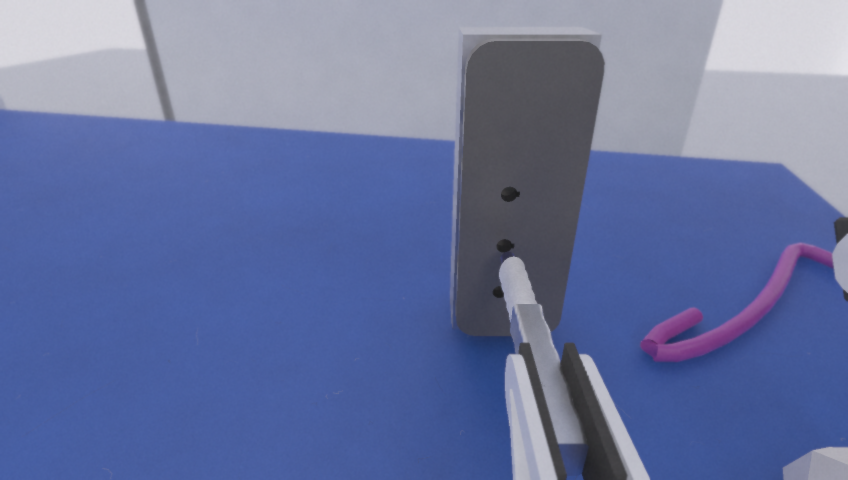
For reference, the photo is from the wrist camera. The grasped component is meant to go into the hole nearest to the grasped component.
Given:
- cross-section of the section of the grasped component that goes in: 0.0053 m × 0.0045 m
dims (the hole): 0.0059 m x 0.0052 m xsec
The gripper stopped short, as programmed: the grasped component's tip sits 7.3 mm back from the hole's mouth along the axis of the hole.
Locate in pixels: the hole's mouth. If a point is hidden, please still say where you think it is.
(504, 245)

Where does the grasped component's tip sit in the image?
(507, 257)

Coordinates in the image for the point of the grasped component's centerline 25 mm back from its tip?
(521, 305)

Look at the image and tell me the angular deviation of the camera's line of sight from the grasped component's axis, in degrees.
32.8

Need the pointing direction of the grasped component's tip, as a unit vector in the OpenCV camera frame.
[0.00, -0.49, 0.87]

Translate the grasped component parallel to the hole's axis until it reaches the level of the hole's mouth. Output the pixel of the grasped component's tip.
(504, 245)

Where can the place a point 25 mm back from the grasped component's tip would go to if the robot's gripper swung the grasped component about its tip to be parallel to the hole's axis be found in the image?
(521, 305)

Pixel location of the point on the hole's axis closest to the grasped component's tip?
(507, 257)

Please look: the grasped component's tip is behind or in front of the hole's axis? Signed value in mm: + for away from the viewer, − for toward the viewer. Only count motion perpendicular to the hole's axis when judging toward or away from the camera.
0.0

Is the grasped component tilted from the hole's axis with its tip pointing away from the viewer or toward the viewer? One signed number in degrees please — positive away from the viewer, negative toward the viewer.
0.0
